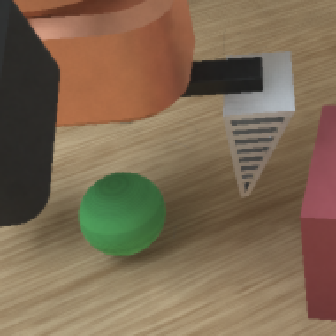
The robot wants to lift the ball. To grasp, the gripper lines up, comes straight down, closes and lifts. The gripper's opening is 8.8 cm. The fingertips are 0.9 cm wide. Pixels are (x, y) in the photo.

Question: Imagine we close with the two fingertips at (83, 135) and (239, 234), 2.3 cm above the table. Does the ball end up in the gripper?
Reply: No.
